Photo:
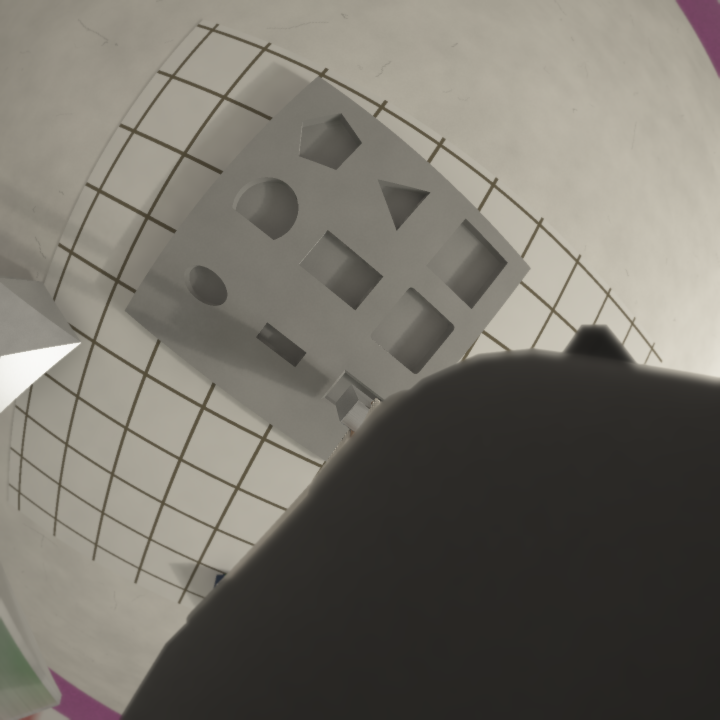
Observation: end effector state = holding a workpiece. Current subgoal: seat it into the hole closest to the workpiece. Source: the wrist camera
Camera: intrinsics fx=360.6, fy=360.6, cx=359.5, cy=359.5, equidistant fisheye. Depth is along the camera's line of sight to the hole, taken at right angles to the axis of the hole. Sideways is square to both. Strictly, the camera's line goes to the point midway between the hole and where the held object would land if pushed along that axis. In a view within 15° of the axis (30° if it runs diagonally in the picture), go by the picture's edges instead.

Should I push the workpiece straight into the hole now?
Yes. It's lined up and straight, so guide it straight in.
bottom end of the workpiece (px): (361, 407)
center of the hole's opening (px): (355, 401)
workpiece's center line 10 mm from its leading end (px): (365, 415)
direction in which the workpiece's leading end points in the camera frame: [-0.15, -0.22, 0.96]
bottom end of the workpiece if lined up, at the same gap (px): (359, 410)
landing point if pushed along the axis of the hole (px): (357, 398)
